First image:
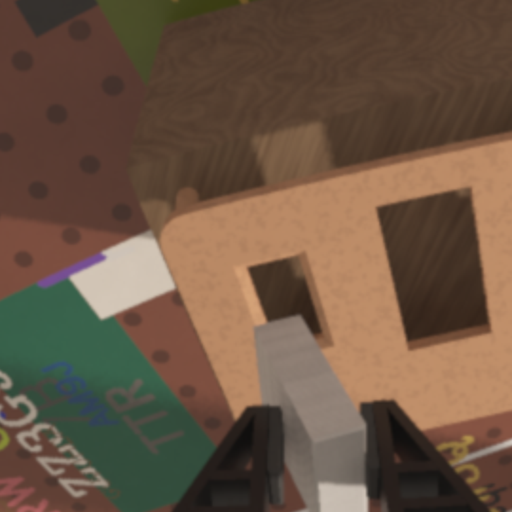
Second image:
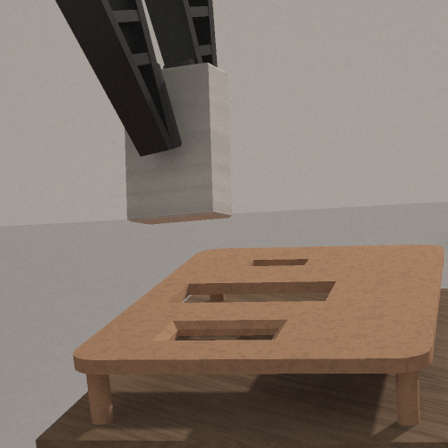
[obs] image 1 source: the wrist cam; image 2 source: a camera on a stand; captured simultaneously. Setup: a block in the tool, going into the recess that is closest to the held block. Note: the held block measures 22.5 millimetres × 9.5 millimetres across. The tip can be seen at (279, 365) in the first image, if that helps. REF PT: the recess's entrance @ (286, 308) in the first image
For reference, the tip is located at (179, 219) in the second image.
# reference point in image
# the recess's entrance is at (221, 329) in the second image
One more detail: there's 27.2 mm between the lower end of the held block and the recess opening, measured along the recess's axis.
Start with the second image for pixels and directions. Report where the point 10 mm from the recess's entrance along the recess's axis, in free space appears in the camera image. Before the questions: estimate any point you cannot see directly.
(218, 289)
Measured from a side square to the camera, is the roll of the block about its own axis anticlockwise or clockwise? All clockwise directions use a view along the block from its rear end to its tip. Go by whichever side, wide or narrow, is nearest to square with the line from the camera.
clockwise
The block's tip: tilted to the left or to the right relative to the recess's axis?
left
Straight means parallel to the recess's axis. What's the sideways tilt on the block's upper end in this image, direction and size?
Right, 3°
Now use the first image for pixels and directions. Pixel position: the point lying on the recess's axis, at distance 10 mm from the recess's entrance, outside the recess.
(287, 336)
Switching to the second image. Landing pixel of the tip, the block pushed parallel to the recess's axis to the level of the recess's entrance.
(189, 330)
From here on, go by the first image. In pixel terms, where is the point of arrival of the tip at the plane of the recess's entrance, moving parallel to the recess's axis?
(276, 282)
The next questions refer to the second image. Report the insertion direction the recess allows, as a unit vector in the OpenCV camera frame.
[0.05, 0.97, 0.23]
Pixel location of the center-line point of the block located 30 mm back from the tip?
(175, 93)
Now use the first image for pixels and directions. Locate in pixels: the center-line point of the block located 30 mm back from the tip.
(331, 462)
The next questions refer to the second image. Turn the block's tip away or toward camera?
away
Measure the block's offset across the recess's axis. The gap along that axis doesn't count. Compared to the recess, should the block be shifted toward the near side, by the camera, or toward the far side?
Toward the near side, 2.0 mm.
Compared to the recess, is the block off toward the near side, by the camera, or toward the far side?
Toward the far side, 2.0 mm.
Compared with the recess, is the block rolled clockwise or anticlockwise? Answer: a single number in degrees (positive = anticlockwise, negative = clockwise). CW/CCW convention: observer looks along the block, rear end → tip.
-12
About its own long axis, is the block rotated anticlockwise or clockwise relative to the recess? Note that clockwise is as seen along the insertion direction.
clockwise
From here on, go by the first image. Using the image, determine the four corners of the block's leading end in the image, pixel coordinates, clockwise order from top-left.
(255, 326), (296, 316), (302, 400), (264, 410)
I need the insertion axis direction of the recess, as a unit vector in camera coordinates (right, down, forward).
[-0.13, -0.68, 0.72]
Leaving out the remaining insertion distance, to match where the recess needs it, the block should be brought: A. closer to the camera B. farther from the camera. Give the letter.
B
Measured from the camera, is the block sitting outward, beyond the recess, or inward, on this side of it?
Inward
